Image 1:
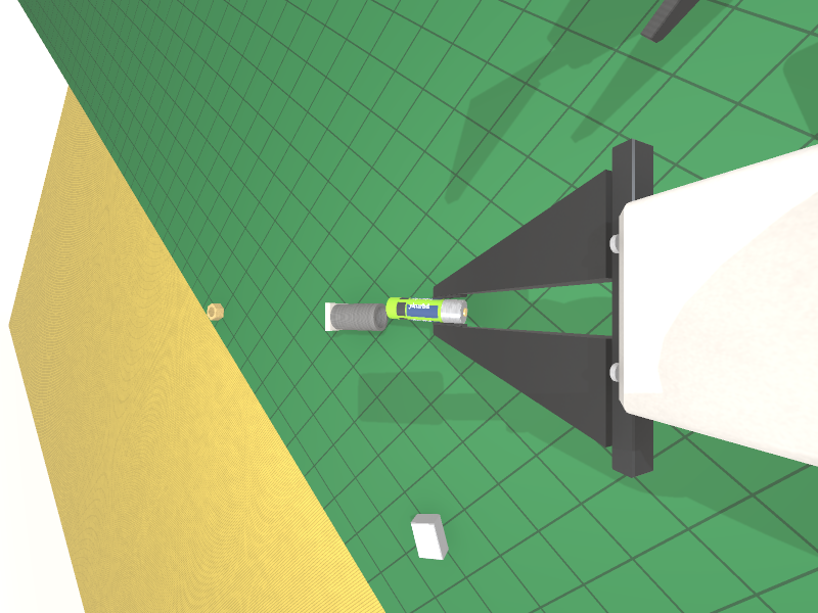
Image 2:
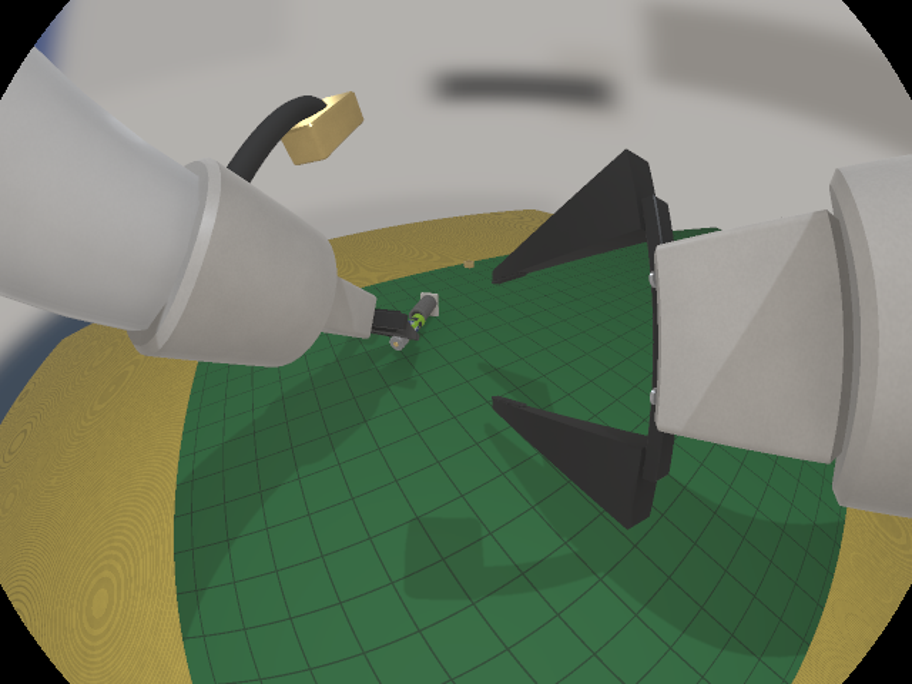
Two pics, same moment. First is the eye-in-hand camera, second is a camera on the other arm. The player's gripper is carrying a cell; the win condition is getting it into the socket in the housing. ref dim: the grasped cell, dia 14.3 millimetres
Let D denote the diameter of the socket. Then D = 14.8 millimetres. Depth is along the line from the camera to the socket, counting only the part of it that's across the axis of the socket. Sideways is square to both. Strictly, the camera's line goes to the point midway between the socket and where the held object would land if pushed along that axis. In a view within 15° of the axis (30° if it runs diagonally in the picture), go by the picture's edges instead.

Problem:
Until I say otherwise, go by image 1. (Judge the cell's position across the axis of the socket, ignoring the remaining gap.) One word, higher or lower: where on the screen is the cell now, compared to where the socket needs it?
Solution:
higher
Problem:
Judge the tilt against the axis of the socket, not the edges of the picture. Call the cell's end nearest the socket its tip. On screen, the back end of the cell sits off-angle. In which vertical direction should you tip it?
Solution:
Up
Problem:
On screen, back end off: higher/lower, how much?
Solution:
Lower, 3.4°
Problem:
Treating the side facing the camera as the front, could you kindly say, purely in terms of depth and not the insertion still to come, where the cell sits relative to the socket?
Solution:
In front of it
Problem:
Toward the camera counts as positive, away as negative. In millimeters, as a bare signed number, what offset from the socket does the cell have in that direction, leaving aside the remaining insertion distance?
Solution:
2.7
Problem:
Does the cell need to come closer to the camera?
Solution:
No.
